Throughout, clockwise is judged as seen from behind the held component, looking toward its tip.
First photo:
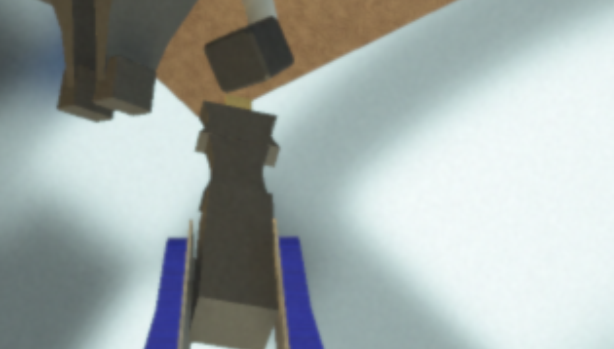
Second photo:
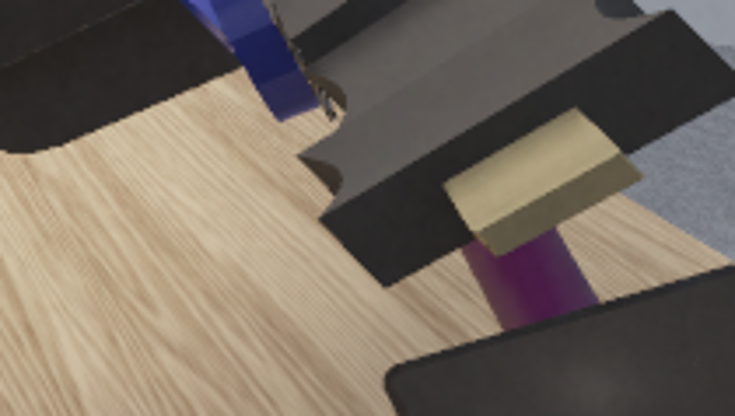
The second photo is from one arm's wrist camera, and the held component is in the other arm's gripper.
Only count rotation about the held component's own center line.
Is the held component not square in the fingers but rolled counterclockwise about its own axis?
No

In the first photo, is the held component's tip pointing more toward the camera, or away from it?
Away
